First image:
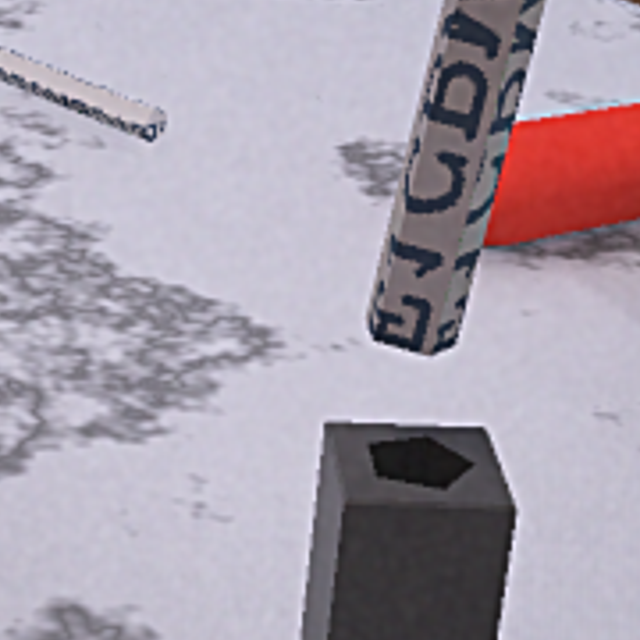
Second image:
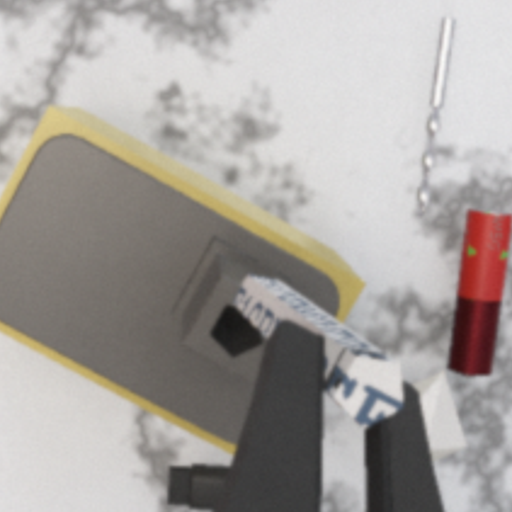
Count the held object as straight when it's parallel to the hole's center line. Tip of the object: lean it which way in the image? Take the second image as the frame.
Right

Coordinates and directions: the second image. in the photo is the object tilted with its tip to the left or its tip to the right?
left

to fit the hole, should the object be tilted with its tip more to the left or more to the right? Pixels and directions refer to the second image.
right

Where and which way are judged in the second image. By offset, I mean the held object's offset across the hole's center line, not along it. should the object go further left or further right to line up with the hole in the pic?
further left

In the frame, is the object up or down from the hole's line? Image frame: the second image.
It's up from the line in the frame.

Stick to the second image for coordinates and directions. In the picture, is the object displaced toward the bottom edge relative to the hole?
No
